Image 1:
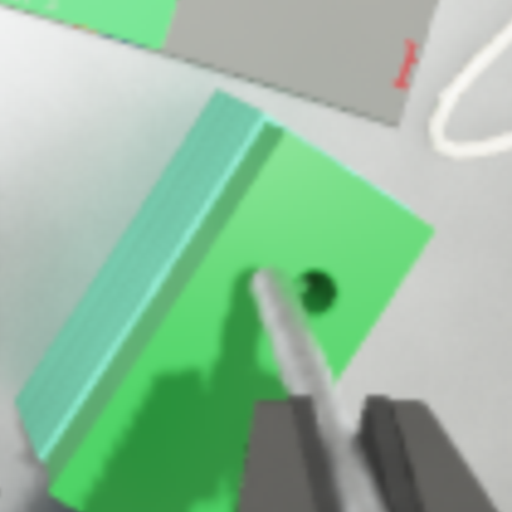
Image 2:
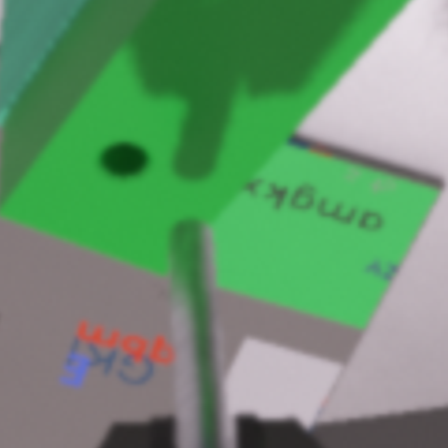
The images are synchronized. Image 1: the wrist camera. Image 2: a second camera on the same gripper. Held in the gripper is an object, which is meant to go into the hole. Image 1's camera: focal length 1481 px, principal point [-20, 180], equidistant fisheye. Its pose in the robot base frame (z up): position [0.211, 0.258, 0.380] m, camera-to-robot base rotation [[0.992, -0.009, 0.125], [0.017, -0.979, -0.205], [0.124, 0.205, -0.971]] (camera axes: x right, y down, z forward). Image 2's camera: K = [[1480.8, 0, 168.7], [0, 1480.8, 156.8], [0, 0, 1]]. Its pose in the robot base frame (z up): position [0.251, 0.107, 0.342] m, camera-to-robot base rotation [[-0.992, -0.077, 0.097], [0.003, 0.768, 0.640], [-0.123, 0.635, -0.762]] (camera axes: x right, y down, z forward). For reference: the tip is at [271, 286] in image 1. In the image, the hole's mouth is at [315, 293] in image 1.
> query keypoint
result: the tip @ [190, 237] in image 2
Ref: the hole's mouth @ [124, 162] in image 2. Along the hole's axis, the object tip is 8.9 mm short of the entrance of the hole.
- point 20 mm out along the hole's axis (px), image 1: [351, 329]
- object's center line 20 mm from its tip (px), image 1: [302, 365]
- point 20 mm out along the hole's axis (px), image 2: [125, 305]
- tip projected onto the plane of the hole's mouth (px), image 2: [187, 176]
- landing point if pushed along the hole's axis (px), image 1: [259, 272]
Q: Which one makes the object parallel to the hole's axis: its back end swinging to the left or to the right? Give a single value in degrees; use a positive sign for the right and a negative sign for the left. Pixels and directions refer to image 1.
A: 0
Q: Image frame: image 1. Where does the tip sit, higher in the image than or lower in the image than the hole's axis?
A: higher
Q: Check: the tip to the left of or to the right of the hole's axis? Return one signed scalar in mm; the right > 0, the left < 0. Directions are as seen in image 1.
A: -7
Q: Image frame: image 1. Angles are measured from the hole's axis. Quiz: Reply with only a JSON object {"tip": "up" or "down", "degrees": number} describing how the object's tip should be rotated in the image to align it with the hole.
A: {"tip": "down", "degrees": 13}
